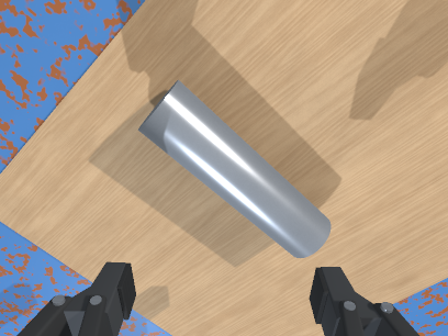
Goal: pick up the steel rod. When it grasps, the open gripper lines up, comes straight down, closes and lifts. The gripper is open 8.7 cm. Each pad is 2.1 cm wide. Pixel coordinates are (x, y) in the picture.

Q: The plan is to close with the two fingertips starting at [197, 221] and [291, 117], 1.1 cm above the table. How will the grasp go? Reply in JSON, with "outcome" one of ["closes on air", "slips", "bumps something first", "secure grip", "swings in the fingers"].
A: {"outcome": "secure grip"}
